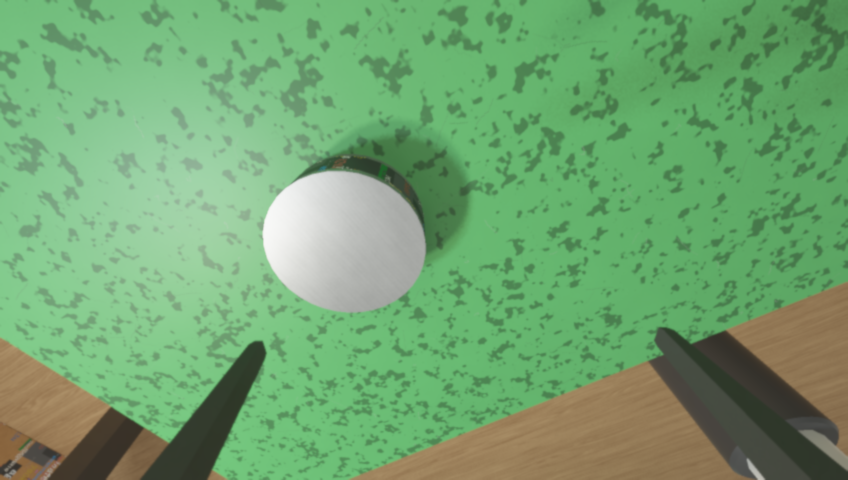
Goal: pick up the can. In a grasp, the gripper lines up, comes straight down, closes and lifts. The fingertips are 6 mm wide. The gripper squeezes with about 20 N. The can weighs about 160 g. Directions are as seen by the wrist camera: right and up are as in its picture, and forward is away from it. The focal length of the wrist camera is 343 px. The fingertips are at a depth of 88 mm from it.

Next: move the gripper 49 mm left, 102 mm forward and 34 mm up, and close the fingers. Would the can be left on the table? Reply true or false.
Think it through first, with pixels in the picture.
Open fingertips: (261, 228) and (444, 222)
Their height above the table: 22 mm
Way in: clear.
The fingers overlap it by 13 mm from their tips.
Width at the pads: 83 mm
Once gripped, the pads press on it about 10° from head-on.
Weight: about 160 g
Center of mass: (351, 234), 8 mm horizontally from the middle of where it's gripped
The pads can hold that.
Answer: false

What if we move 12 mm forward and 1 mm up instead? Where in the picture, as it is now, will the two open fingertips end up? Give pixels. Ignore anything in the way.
(283, 331) and (628, 320)

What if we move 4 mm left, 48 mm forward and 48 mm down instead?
(310, 430) and (564, 420)

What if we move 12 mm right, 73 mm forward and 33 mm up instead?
(363, 227) and (576, 221)

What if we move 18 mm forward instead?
(292, 328) and (616, 317)

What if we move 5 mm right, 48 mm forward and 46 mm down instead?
(333, 423) and (586, 414)

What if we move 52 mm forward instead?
(324, 306) and (570, 299)

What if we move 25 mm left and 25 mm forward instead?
(224, 323) and (530, 313)

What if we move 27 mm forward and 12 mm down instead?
(302, 356) and (601, 346)
